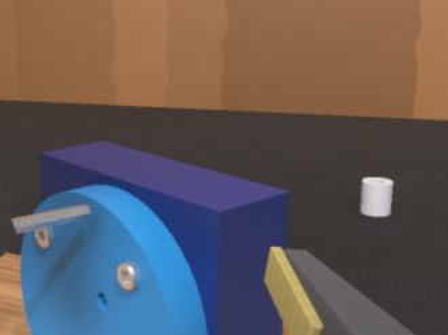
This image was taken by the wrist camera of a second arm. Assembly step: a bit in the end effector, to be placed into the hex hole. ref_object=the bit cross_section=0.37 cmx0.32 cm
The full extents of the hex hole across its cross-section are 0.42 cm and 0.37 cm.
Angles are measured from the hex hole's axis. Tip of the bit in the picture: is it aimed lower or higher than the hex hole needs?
lower

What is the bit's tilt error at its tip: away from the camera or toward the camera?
The tip is off by 4.6° toward the camera.

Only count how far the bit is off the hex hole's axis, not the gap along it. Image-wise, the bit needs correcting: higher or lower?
Lower

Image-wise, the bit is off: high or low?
High

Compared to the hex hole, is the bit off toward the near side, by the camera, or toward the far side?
Toward the near side, 10 mm.

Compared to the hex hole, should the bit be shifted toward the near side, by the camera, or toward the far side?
Toward the far side, 10 mm.
